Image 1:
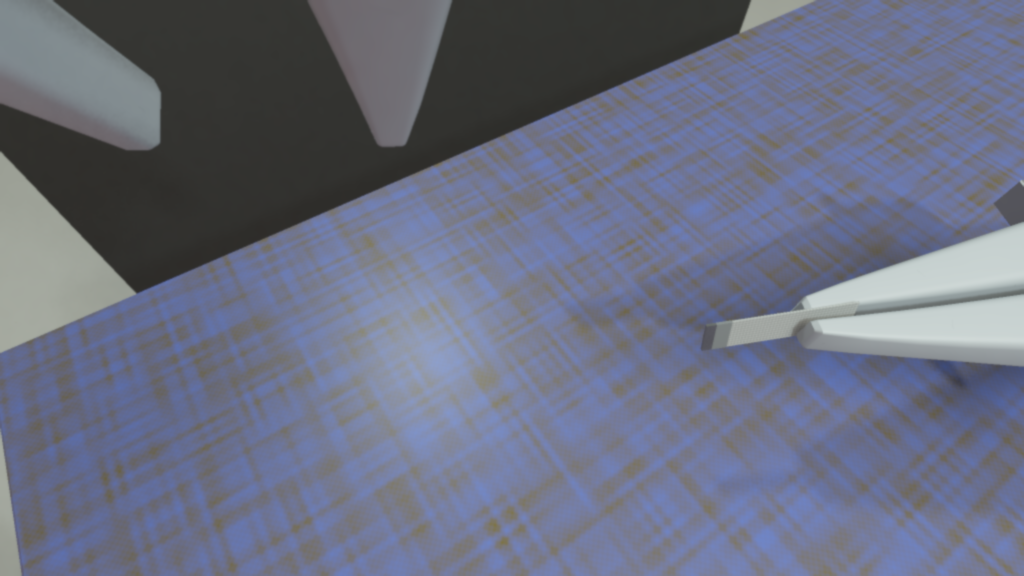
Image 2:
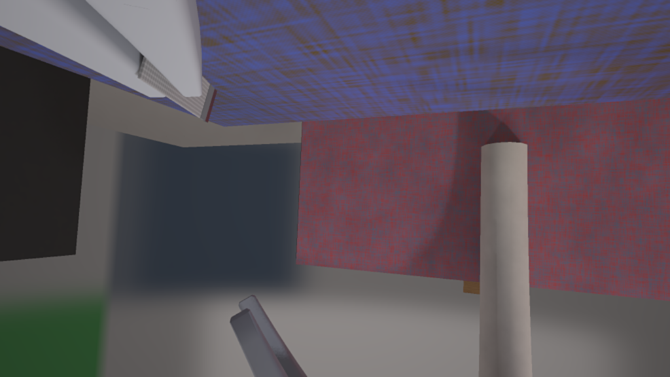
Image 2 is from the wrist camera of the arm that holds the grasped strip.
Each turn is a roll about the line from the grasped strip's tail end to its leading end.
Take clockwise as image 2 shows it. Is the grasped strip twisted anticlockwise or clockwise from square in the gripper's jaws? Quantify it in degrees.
18 degrees clockwise

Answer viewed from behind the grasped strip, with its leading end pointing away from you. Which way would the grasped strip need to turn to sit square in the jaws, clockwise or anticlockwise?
anticlockwise

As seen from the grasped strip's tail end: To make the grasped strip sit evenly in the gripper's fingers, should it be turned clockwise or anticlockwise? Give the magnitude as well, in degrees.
18 degrees anticlockwise

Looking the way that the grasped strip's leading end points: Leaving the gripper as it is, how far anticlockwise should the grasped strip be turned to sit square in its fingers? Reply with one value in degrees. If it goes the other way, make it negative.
18
